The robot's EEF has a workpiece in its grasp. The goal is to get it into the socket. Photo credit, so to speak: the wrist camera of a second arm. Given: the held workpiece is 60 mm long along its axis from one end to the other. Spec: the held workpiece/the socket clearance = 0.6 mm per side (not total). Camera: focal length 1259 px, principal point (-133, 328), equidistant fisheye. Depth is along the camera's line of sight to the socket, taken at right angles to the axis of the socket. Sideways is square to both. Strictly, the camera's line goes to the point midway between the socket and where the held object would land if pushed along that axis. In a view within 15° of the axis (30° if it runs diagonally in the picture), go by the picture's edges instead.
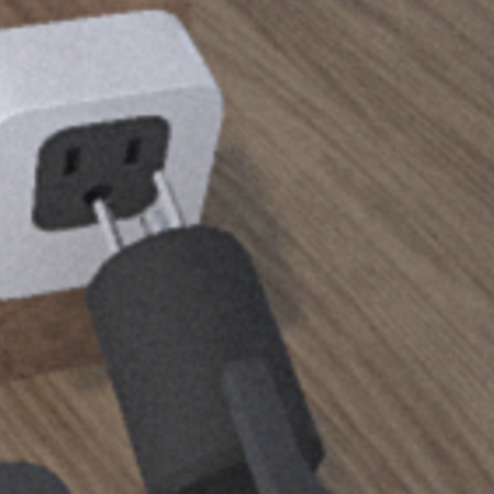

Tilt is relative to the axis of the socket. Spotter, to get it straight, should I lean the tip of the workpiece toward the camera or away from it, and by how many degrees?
Away from the camera, 8.4°
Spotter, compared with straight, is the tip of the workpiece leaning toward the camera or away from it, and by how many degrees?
Toward the camera, 8.4°
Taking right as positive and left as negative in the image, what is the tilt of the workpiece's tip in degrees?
3.2°
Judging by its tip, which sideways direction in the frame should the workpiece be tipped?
Left
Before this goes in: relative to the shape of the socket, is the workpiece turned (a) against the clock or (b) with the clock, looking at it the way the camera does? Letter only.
a
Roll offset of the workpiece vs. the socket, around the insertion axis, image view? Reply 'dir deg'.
ccw 31.2
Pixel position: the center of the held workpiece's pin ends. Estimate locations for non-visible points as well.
(140, 203)
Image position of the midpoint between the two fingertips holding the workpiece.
(211, 414)
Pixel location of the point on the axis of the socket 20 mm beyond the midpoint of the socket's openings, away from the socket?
(134, 250)
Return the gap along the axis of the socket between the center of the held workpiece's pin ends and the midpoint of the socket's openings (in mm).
10 mm
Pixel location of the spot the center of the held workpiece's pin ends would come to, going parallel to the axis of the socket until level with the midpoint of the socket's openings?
(124, 167)
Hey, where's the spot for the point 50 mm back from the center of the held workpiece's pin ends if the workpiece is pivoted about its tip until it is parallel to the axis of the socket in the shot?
(233, 414)
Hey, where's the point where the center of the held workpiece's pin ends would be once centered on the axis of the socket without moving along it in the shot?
(117, 211)
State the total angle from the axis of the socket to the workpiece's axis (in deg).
8.9°
